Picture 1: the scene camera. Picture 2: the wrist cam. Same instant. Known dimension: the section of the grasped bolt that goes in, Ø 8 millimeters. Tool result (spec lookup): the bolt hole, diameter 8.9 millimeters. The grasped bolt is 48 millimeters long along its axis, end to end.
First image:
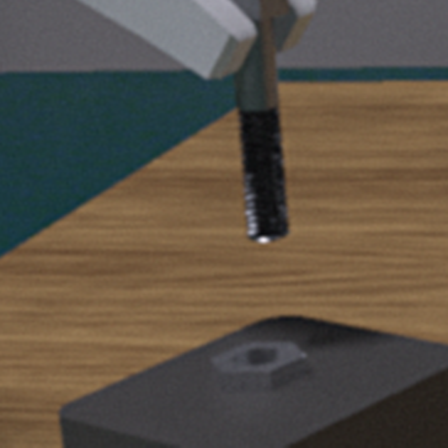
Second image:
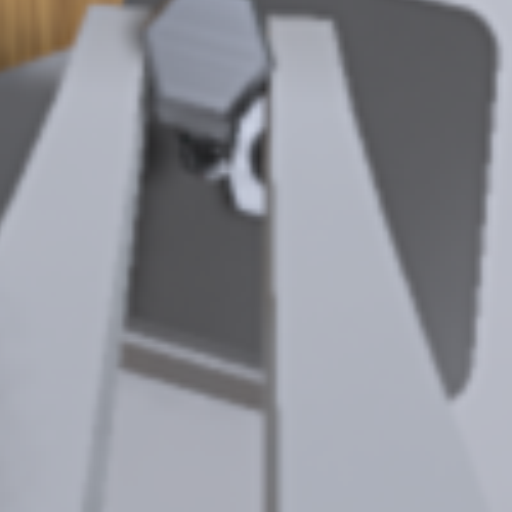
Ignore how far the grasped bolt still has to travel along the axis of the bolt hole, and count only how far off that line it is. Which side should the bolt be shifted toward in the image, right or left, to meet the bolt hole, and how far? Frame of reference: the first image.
Left, 4.2 mm
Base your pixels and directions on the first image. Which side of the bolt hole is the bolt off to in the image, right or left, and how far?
Right, 4.2 mm
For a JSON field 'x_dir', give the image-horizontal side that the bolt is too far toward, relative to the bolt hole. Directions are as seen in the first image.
right
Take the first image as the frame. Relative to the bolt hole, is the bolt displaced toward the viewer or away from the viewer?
Away from the viewer
